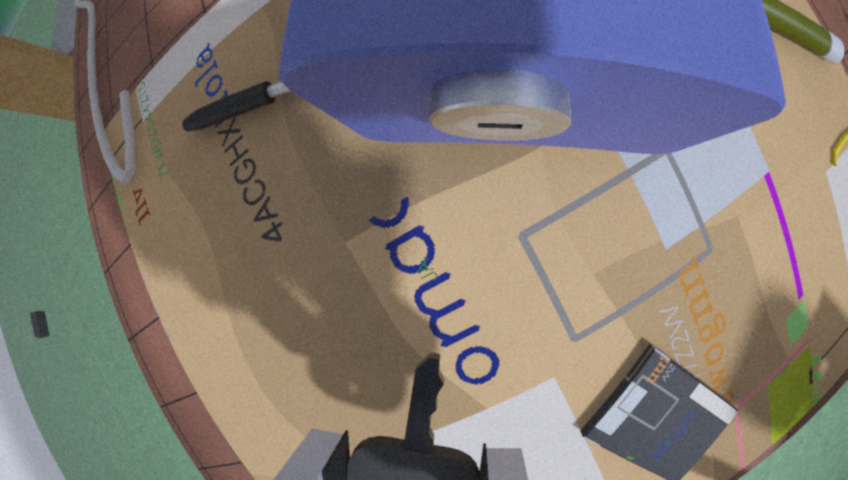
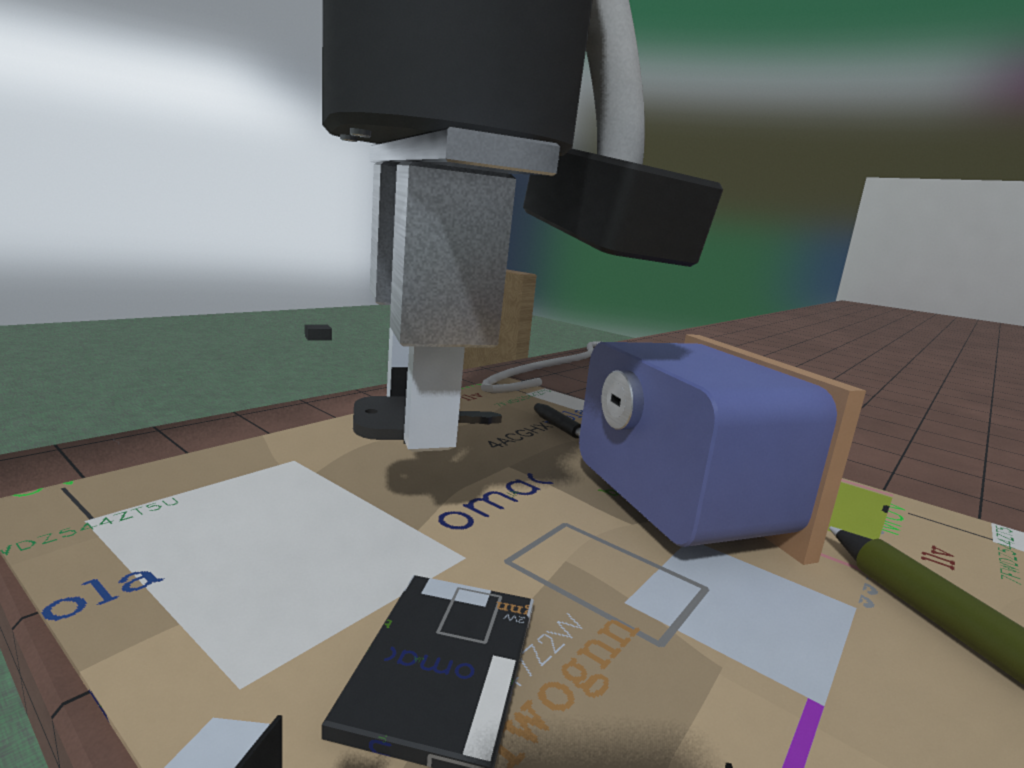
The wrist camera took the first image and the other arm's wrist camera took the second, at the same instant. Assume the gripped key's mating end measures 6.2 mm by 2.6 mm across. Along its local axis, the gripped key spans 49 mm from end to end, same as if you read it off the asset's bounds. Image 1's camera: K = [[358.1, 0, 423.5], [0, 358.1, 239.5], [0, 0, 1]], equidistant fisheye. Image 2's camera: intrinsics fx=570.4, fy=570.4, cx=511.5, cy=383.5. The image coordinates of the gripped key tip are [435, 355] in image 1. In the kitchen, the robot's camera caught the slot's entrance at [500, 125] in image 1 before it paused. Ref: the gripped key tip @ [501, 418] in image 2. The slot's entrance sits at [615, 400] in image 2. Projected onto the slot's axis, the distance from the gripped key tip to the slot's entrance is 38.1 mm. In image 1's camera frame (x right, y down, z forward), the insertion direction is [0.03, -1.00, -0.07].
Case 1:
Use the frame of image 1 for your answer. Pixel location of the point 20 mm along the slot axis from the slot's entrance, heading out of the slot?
[496, 264]
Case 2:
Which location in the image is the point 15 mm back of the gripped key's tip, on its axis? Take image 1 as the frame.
[423, 424]
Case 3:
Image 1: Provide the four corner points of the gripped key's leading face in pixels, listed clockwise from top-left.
[430, 352], [440, 353], [439, 359], [429, 357]
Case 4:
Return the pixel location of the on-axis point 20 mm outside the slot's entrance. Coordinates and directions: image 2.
[563, 401]
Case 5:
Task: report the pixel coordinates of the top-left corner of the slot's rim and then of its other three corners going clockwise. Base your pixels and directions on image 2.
[611, 393], [621, 398], [620, 407], [610, 401]
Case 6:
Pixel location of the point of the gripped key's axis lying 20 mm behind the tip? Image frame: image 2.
[442, 417]
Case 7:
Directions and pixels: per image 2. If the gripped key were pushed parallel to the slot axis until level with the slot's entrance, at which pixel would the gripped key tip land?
[599, 415]
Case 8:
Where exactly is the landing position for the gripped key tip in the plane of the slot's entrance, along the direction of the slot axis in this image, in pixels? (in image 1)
[442, 138]
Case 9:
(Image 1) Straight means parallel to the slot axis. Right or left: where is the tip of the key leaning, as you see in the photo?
right
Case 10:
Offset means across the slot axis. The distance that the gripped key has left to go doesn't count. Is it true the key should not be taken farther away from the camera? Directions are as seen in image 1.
Yes
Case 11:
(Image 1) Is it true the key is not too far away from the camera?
No
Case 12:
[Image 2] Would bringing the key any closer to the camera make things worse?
No
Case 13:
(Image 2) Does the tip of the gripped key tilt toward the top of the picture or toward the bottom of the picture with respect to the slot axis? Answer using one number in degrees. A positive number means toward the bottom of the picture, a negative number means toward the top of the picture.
2.6
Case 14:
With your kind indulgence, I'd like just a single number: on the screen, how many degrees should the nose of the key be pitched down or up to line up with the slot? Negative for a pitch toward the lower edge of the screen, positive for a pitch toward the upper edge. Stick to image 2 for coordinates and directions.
+2.6°
